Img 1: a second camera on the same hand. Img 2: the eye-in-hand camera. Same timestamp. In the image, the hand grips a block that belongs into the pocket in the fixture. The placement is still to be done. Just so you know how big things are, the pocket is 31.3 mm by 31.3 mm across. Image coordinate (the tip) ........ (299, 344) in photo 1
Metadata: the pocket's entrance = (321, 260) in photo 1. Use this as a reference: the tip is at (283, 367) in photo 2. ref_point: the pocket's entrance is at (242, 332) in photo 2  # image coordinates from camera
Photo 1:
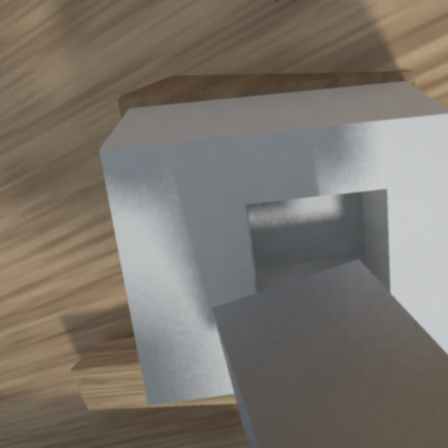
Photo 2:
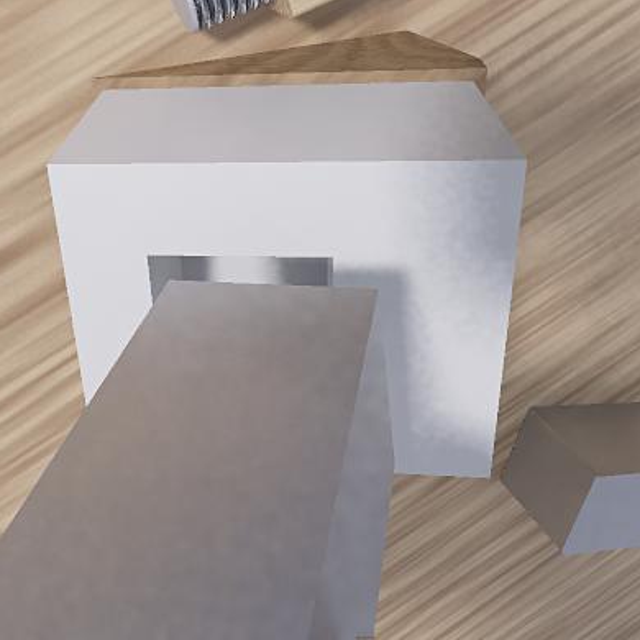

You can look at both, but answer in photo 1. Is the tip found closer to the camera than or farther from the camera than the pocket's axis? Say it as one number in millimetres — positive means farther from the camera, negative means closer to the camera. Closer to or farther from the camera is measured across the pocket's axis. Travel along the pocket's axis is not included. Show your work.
Photo 1: tip at (299, 344), pocket at (321, 260)
Photo 2: tip at (283, 367), pocket at (242, 332)
Let g be the gap along the axis, d the offset away from photo 1's camera, and s the offset to the right in photo 1
s ≈ -8.7 mm
In photo 1 it looks 14.6 mm out along the axis: 0.48 g + 0.88 d + 0.06 s = 14.6
In photo 2 it looks 4.1 mm out along the axis: 0.61 g - 0.76 d + 0.21 s = 4.1
Solving: g = 18.5 mm, d = 7.1 mm
So: 7.1
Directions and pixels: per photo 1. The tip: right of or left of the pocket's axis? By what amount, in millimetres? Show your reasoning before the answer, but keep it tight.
Tip at (299, 344), pocket at (321, 260)
Gap along the axis ≈ 18.6 mm
Pushed straight in, it lands at (290, 296)
Its miss has a component of 38.2 px left
Scale that way ≈ 4.38 px/mm
Offset = 38.2 / 4.38 = 8.7 mm
So: 8.7 mm left
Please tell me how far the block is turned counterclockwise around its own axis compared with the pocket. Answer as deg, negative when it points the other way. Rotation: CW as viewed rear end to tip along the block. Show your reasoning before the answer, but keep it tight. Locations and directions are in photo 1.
Across its tip, its midline runs from (232, 368) to (363, 321)
Matched to the pocket, that would run from (231, 362) to (363, 327)
So it's rolled about 6° counterclockwise
So: 6
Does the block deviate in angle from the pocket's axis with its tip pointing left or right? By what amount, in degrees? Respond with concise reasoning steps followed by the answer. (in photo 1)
Tip at (299, 344)
20 mm back along its center line: (335, 409)
If it were straight, that would be at (312, 415)
The difference has a component of 23.9 px right
At about 5.91 px/mm, that's 23.9 / 5.91 = 4.0 mm
Its rear end leans asin(4.0 / 20) = 12° that way, so its tip points left
So: 12° left
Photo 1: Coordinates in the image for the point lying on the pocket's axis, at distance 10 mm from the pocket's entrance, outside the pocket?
(328, 282)
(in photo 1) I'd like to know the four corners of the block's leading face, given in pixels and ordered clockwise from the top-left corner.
(216, 308), (353, 262), (372, 376), (247, 424)
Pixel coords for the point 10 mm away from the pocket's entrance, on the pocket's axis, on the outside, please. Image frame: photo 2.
(238, 371)
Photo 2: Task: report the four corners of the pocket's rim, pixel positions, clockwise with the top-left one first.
(146, 255), (333, 256), (332, 405), (162, 399)
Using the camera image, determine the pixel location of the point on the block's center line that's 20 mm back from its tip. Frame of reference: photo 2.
(246, 473)
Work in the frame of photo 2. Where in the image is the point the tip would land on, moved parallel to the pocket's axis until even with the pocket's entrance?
(285, 294)
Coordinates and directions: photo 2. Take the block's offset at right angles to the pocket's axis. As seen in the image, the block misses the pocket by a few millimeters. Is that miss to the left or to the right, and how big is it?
To the right, 6.9 mm
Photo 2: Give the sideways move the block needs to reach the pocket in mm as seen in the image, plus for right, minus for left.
-6.9 mm
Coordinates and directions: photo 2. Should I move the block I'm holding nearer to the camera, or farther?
I should move it farther.
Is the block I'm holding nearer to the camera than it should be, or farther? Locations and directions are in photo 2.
It's nearer than it should be.
